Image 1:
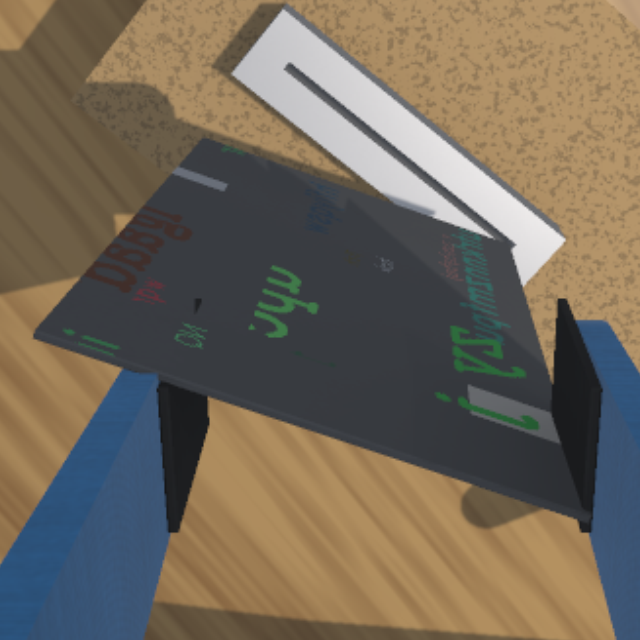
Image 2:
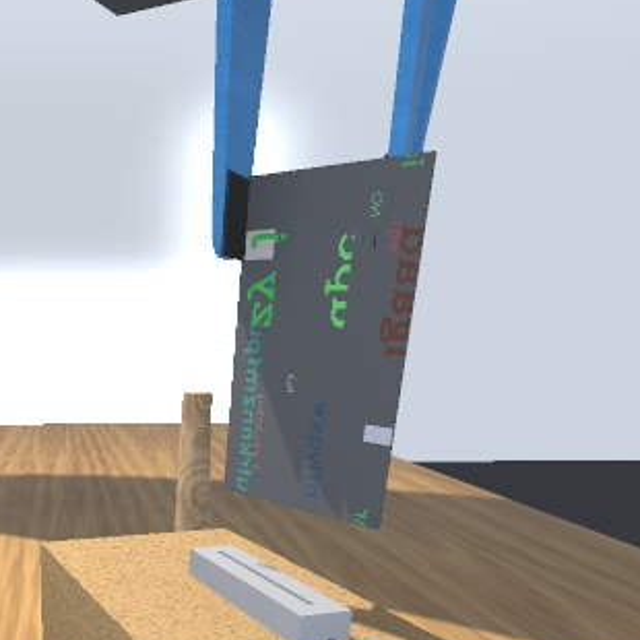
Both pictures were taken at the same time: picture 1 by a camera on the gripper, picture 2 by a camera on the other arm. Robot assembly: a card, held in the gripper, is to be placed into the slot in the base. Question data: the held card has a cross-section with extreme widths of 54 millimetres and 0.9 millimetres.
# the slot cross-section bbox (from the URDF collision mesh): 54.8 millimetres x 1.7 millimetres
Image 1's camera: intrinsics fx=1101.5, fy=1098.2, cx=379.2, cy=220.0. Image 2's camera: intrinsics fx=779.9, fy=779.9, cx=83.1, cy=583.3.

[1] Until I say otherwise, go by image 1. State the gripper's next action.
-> Twist the card 20.0° clockwise, as seen from its tail end. Move the card 8 mm to the right. Then guide it straight in.
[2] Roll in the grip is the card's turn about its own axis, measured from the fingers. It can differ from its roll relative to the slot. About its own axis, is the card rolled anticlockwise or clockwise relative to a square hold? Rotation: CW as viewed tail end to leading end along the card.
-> clockwise
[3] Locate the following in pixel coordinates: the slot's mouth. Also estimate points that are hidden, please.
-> (403, 159)
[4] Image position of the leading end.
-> (357, 193)
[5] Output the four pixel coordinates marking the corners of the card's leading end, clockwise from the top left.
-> (211, 139), (501, 241), (499, 246), (210, 144)
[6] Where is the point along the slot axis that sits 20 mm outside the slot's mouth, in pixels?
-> (406, 188)
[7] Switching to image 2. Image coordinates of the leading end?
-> (294, 507)
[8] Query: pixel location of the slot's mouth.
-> (260, 575)
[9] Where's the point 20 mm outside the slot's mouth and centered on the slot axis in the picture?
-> (265, 509)
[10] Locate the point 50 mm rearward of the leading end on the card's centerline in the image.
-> (315, 320)
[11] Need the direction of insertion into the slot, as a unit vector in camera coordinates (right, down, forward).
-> [0.00, 0.95, 0.31]
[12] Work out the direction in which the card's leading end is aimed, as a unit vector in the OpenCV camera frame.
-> [-0.01, 0.94, 0.35]
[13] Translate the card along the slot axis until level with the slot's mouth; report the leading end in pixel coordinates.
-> (288, 579)
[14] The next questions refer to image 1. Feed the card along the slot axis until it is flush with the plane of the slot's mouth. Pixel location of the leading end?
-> (358, 161)
